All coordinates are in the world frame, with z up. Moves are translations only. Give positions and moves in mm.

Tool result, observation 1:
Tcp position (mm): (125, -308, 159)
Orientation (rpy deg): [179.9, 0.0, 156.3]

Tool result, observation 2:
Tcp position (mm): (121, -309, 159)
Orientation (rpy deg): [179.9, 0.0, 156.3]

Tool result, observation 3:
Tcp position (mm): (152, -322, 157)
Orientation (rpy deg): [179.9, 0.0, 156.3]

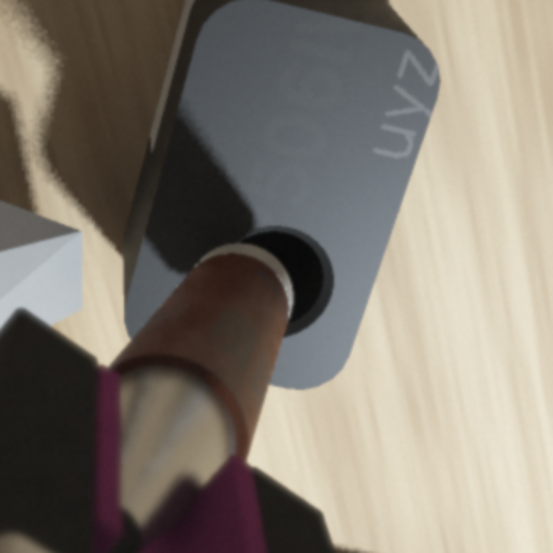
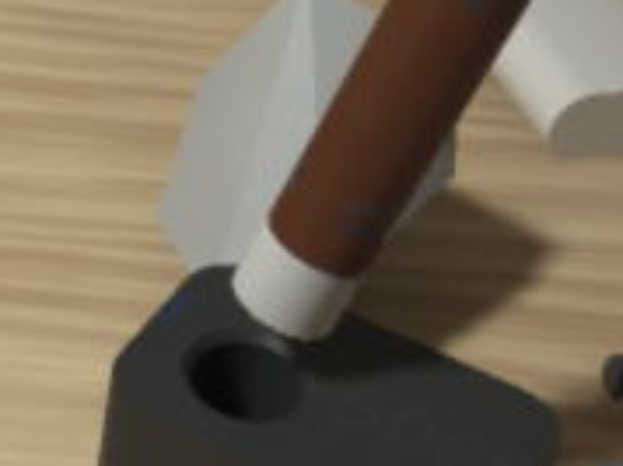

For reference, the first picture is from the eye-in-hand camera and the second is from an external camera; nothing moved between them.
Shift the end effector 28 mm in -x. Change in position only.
(-28, 0, 0)
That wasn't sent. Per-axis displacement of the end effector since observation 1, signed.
(27, -14, -2)
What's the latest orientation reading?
[179.9, 0.0, 156.3]
